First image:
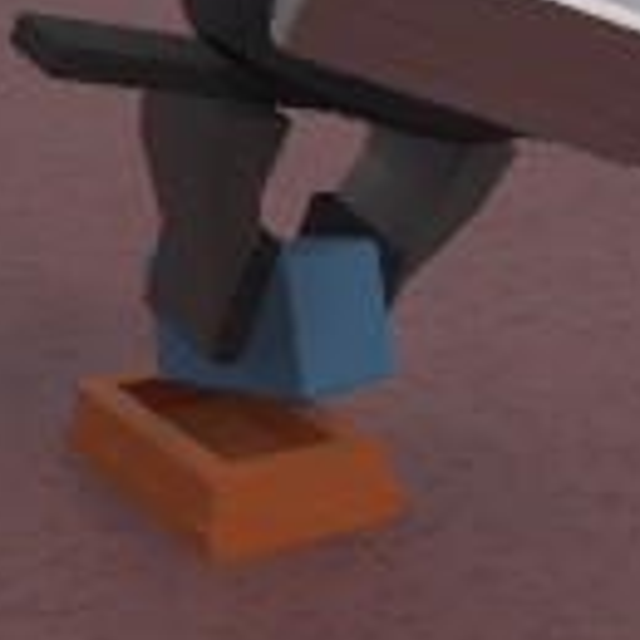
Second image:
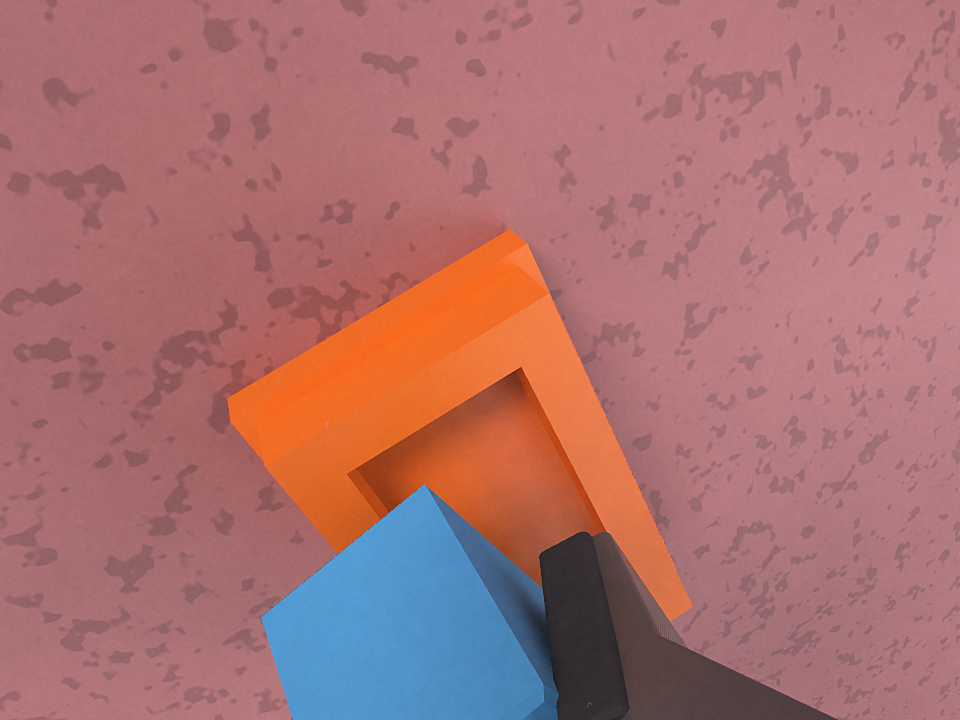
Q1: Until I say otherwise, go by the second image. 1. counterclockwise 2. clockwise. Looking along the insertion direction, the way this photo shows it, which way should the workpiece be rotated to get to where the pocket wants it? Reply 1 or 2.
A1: 2
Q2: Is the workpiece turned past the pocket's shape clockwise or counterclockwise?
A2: counterclockwise
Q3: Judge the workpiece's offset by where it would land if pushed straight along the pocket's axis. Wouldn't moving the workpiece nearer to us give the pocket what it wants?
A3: Yes
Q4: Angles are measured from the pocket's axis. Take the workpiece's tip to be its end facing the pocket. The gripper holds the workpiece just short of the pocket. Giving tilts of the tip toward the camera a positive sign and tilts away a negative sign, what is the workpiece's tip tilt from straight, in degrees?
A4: +10°
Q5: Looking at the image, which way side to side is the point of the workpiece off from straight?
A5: Left
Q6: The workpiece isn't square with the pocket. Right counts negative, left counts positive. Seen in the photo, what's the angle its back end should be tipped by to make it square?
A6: 3°
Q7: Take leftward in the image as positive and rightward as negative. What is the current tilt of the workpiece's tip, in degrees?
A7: 3°
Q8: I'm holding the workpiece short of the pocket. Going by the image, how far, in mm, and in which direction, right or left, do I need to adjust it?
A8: 11.2 mm, right
